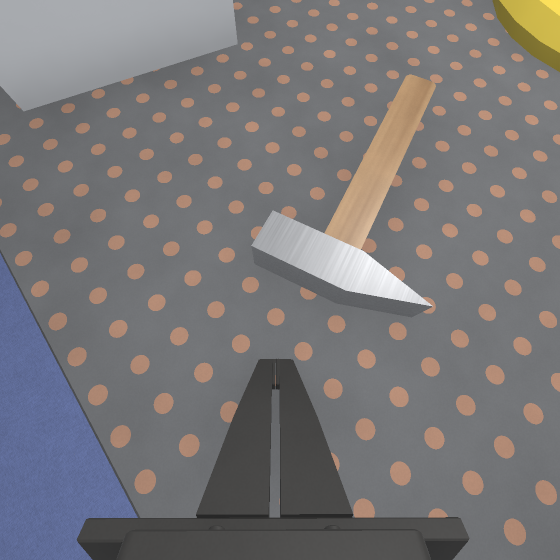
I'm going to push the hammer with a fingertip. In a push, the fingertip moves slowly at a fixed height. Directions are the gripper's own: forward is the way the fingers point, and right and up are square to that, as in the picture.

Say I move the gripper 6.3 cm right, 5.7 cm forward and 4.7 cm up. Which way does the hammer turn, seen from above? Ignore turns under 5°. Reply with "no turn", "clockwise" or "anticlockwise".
anticlockwise

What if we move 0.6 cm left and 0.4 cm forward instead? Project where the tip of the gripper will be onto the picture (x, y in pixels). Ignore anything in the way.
(265, 356)

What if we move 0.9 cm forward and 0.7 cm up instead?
(276, 340)

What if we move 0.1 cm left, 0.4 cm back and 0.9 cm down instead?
(273, 379)

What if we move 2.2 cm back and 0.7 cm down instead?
(275, 405)

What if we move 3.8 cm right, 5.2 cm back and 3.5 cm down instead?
(359, 502)
